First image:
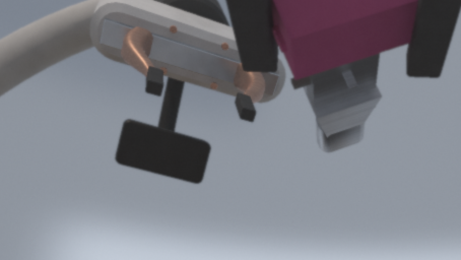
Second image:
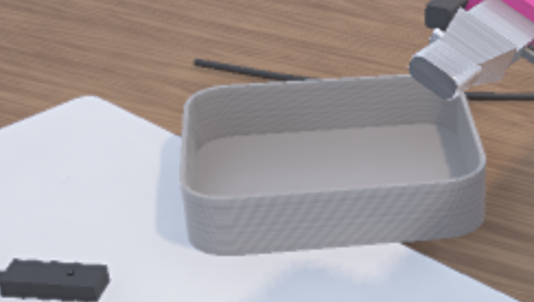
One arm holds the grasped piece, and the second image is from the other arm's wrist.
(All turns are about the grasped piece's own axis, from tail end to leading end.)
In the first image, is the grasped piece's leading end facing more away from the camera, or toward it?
Away
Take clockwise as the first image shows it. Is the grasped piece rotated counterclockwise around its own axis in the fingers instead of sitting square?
Yes
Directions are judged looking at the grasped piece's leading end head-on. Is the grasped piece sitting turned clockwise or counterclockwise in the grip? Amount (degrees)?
Clockwise, 23°
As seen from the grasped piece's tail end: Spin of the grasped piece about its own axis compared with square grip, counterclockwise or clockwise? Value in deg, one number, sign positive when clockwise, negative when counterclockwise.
-23
